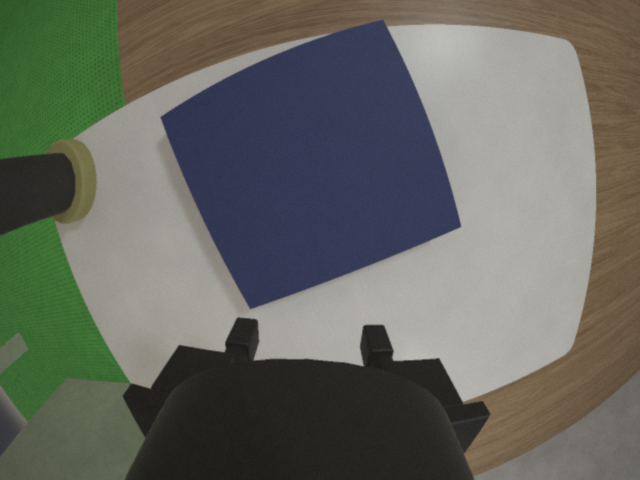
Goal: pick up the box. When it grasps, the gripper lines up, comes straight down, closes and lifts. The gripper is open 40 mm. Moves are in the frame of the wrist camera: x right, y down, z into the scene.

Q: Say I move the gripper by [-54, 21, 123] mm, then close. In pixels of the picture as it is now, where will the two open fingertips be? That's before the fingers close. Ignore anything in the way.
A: [229, 306] and [275, 310]

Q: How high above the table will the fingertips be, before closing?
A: 22 mm

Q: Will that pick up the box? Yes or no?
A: No

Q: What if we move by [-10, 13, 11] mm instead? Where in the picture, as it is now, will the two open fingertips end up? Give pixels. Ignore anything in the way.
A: [244, 349] and [334, 356]

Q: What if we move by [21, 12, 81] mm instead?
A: [315, 310] and [373, 312]

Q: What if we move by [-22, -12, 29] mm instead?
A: [227, 286] and [307, 292]

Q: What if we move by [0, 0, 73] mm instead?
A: [282, 295] and [344, 298]
